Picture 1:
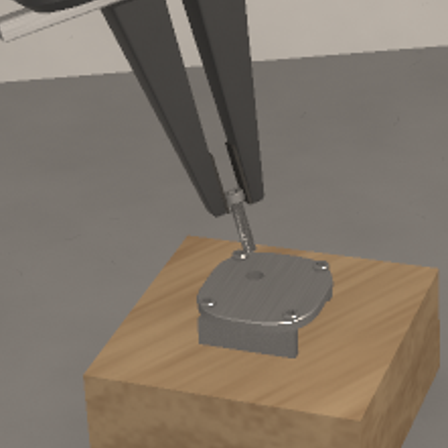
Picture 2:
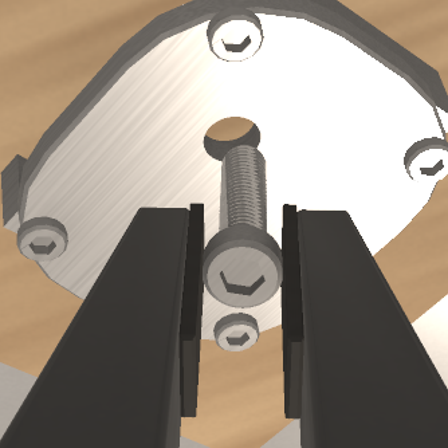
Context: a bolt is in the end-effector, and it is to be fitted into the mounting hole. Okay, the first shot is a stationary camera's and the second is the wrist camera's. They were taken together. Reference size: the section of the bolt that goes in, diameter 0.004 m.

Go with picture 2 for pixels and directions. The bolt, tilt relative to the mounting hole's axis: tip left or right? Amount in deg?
Right, 6.4 deg

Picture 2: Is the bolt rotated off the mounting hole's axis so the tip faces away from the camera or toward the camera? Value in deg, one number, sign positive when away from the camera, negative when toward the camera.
15.1

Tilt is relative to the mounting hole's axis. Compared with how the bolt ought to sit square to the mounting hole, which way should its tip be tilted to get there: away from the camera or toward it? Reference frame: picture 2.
Toward it

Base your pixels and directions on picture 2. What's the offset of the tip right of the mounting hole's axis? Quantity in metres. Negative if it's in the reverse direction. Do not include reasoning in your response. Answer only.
0.001

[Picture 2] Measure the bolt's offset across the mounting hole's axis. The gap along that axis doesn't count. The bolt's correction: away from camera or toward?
Away from the camera.
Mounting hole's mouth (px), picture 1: [254, 275]
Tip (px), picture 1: [250, 251]
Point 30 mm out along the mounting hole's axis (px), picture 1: [250, 185]
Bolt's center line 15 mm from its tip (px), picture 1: [236, 204]
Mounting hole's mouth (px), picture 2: [232, 139]
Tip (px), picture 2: [243, 163]
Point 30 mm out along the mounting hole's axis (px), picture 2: [288, 382]
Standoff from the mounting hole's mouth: 0.007 m
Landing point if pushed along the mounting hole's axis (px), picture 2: [232, 115]
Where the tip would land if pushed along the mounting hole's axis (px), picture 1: [251, 271]

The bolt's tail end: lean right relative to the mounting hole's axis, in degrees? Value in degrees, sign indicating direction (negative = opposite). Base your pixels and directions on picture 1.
-13.2

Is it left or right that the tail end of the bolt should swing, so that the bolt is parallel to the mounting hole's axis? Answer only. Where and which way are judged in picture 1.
Right
